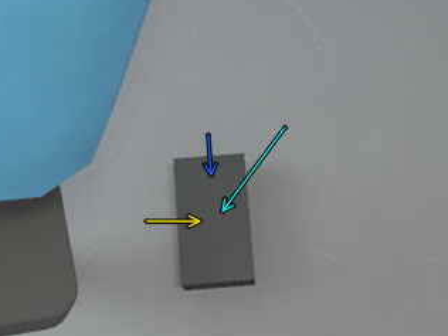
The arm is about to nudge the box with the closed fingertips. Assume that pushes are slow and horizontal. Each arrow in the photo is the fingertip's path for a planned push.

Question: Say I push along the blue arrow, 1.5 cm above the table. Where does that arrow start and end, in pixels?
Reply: From (208, 134) to (211, 175)

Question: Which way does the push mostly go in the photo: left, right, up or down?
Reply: down

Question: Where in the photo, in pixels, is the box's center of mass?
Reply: (214, 222)

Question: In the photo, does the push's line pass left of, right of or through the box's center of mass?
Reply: Through it

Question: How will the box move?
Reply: It slides along with almost no turn.
